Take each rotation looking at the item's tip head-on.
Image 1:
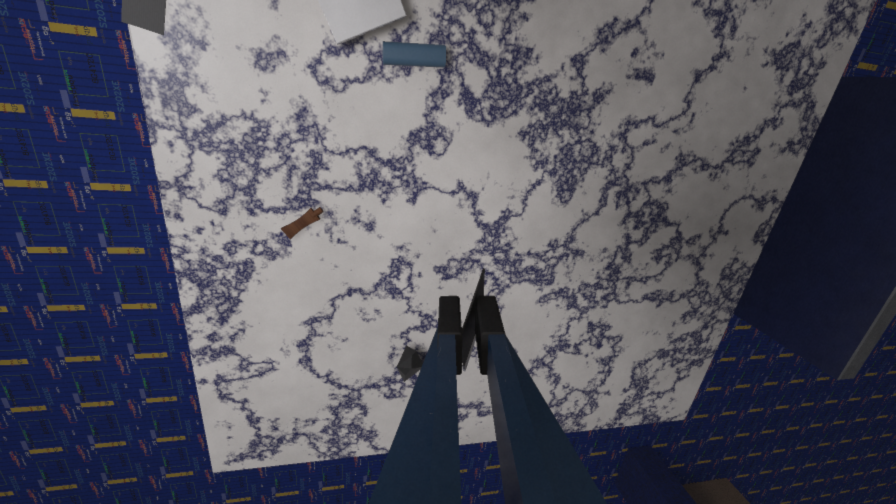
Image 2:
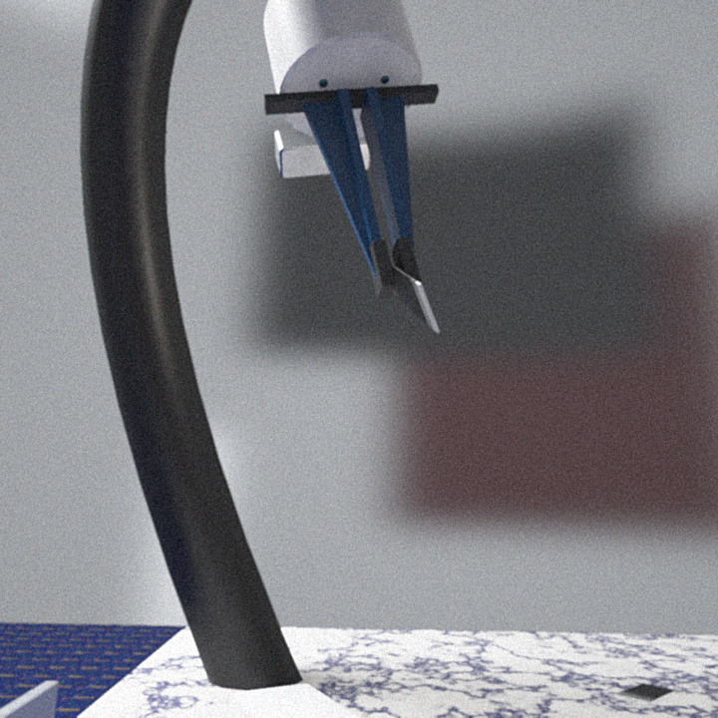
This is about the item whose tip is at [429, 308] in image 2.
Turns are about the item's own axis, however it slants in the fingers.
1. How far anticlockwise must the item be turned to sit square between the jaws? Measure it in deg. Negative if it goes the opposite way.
-20

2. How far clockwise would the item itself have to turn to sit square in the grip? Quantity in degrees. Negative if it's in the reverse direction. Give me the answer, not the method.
20
